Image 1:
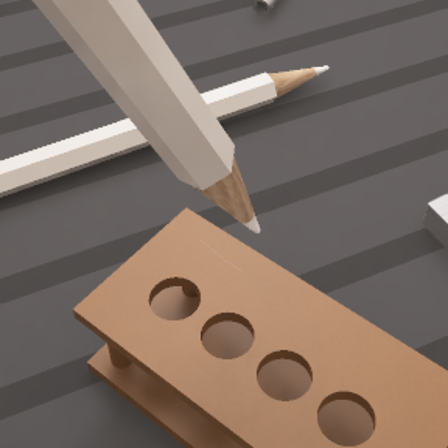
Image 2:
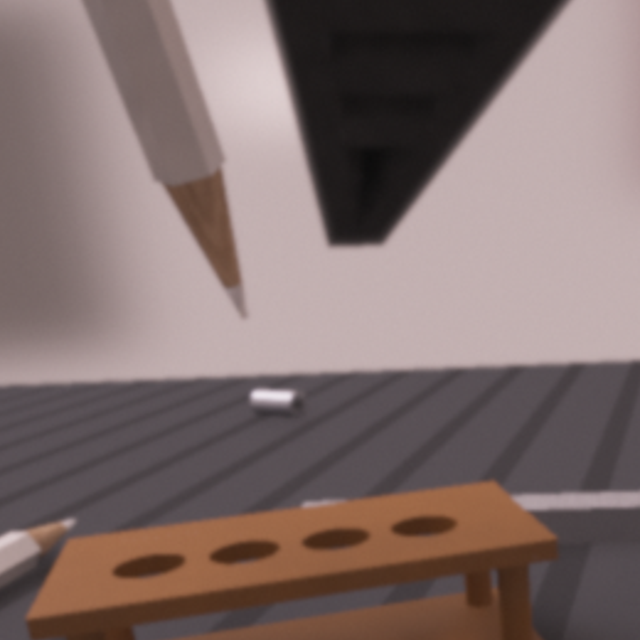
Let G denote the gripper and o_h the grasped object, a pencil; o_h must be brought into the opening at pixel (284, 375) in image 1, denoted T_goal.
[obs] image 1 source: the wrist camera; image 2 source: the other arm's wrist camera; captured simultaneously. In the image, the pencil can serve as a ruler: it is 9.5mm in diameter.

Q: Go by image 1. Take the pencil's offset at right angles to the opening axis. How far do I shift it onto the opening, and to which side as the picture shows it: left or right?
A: 6 mm to the right
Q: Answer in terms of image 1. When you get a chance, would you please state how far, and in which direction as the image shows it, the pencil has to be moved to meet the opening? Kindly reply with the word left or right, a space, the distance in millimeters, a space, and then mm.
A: right 6 mm
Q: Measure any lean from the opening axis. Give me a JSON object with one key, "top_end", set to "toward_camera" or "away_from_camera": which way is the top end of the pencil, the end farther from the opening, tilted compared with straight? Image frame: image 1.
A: {"top_end": "toward_camera"}
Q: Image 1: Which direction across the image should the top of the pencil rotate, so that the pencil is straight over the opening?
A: Right
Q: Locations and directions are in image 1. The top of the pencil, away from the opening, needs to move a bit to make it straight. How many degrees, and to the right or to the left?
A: 20.9° to the right
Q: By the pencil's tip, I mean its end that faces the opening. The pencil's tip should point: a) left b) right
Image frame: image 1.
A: a
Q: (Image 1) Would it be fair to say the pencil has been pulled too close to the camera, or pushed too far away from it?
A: pushed
